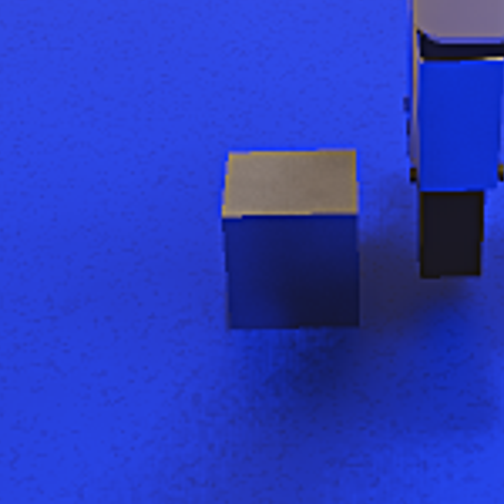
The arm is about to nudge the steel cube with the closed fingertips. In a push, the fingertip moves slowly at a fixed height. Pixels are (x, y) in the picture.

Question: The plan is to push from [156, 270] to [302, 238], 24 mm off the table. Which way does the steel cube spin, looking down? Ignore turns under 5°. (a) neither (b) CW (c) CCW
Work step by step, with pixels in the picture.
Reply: In the picture, it goes mostly right.
The center of mass is at [293, 239]. Projected to the push's height, it's at [293, 222].
The push's line passes below the center of mass.
Pushing right, below the center of mass, turns it counterclockwise.
Answer: c
